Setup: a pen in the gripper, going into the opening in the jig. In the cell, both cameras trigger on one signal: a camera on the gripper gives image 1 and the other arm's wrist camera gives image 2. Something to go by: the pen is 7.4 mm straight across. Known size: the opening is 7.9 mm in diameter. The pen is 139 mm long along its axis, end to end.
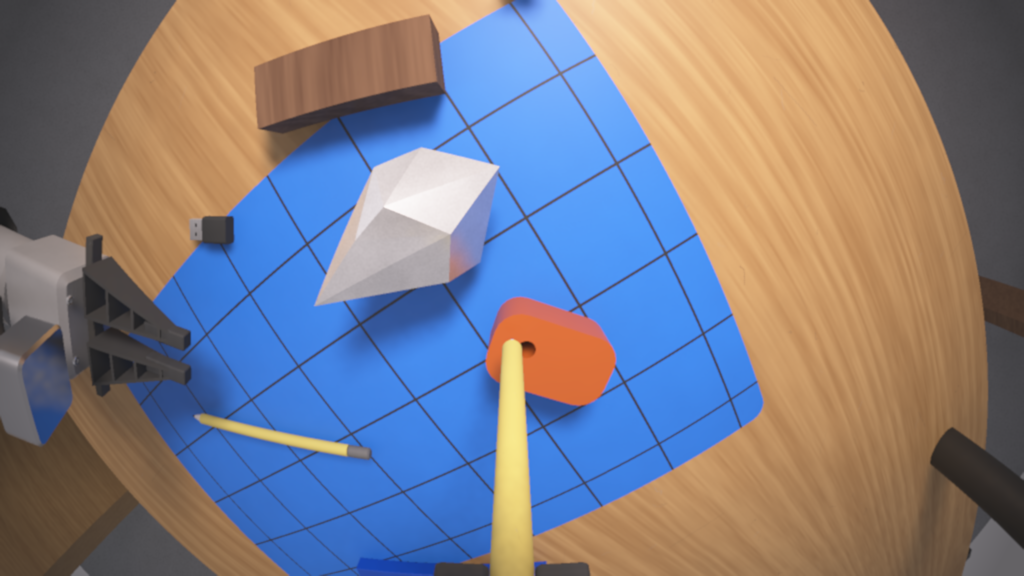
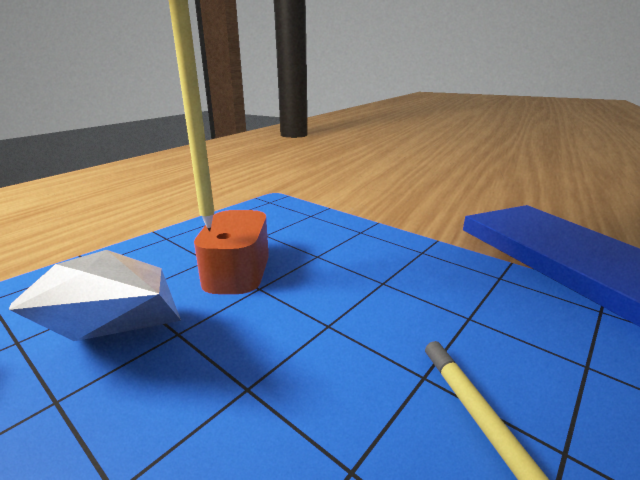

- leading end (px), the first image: (512, 339)
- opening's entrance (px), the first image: (526, 349)
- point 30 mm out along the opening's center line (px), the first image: (528, 381)
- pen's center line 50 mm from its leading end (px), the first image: (512, 401)
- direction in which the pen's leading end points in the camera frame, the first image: [0.00, -0.24, 0.97]
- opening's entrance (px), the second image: (223, 236)
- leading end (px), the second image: (209, 231)
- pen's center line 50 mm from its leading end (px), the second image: (196, 133)
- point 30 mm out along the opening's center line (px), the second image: (217, 183)
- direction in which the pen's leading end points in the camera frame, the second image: [0.00, 0.91, 0.42]
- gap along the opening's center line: 6 mm
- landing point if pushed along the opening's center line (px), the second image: (211, 242)
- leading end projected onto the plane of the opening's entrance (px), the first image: (512, 334)
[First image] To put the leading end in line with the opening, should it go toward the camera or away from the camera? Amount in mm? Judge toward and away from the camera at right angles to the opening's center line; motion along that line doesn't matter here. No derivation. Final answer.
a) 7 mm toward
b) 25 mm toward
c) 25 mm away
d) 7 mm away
d
